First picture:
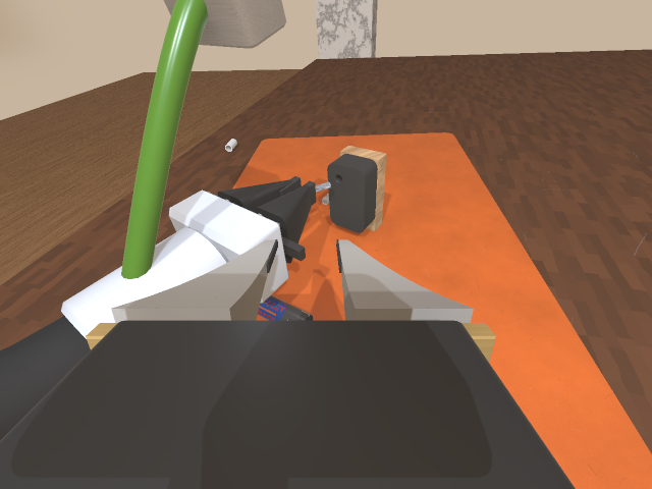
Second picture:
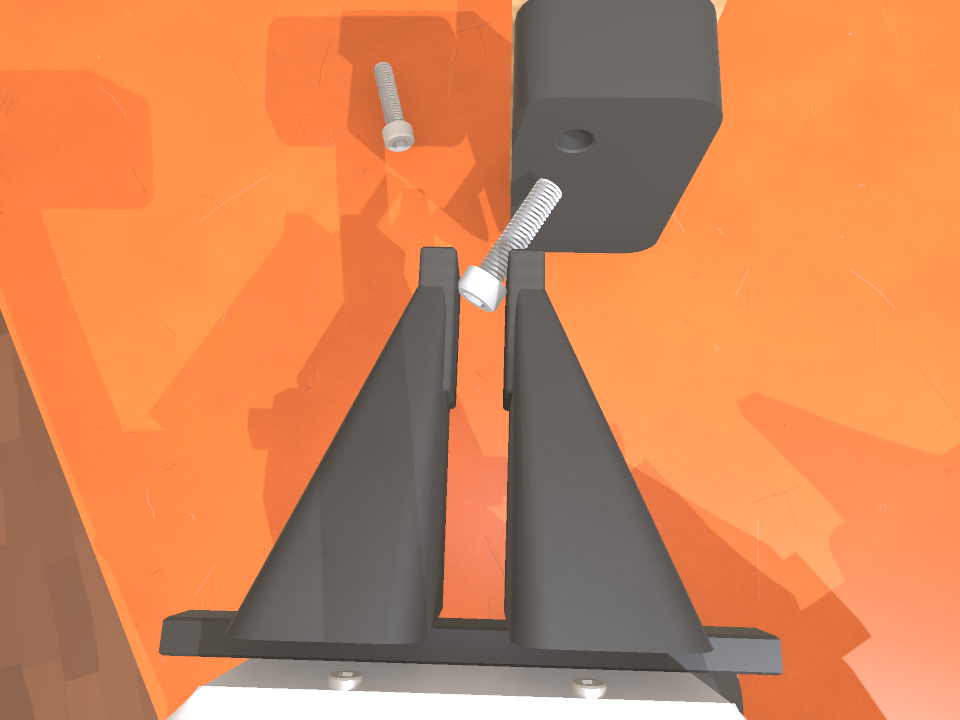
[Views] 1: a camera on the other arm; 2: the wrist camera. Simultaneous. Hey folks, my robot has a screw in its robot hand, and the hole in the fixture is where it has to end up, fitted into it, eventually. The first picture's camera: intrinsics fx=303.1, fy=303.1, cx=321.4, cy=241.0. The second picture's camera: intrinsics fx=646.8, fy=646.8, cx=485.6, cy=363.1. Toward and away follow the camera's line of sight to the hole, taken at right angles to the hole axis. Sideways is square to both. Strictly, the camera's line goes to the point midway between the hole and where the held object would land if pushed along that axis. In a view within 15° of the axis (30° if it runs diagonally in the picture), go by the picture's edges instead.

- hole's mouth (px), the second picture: [574, 141]
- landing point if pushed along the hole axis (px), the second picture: [550, 150]
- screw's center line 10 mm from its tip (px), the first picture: [319, 187]

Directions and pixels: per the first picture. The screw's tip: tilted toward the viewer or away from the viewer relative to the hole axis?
toward

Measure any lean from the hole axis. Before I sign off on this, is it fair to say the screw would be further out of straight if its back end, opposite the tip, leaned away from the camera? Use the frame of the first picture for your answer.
Yes

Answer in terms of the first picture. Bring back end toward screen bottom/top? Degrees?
Toward screen bottom, 20°

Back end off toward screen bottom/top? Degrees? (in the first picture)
Toward screen top, 20°
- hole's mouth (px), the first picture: [338, 178]
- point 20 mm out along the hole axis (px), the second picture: [575, 233]
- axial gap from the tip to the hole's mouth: 8.5 mm
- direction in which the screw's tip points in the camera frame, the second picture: [0.55, -0.82, 0.15]
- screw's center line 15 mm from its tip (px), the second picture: [510, 246]
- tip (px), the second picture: [550, 187]
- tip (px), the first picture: [329, 184]

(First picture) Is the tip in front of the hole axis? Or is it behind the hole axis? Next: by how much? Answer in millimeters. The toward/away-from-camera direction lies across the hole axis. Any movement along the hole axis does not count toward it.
5.5 mm behind

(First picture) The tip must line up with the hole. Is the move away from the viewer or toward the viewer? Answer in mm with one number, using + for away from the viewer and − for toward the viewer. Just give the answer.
-5.5
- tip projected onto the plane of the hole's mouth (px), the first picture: [334, 180]
